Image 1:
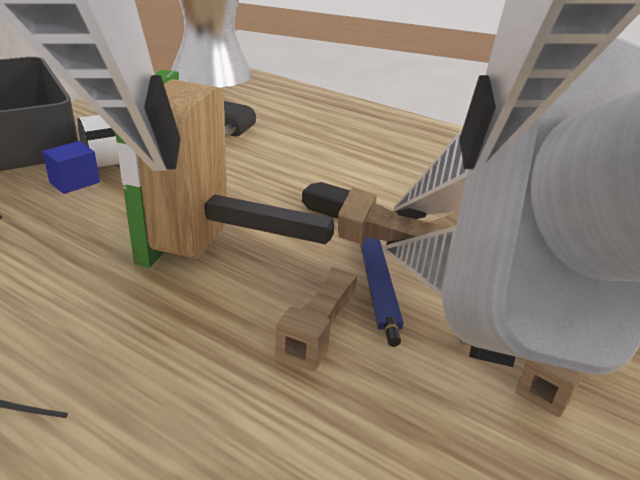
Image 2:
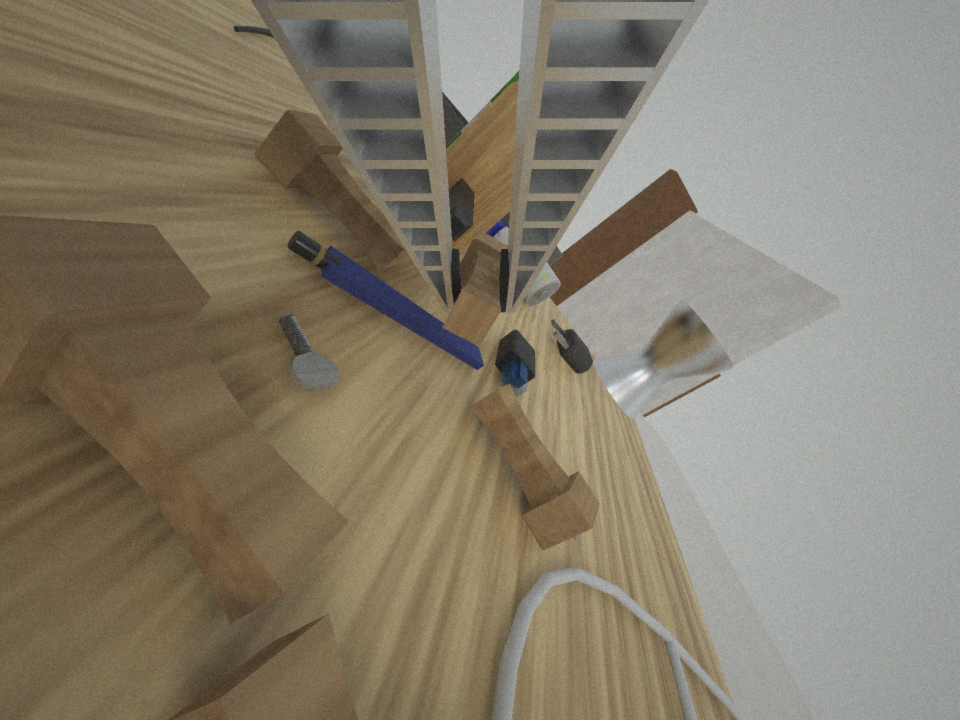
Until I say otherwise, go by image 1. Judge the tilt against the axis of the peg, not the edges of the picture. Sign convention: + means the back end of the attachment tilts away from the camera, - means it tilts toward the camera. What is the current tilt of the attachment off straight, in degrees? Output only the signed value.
-4

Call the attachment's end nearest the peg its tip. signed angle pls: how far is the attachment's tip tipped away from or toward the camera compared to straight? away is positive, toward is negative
+4°

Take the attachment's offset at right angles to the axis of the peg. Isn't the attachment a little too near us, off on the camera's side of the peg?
No

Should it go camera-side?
Yes.

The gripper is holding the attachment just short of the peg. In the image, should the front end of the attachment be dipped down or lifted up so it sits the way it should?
down

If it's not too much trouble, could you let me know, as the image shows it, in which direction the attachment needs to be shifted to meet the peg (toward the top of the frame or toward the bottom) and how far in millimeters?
Toward the bottom of the frame, 10.7 mm
